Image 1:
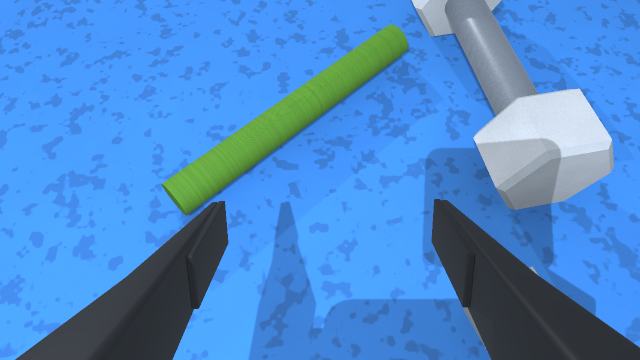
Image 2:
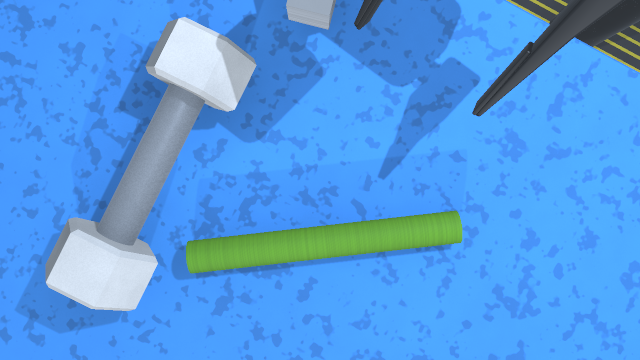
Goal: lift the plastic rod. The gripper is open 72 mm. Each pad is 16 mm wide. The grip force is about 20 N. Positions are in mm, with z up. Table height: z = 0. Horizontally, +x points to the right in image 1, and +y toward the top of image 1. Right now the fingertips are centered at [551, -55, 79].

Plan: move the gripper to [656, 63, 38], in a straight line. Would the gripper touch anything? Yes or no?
Yes
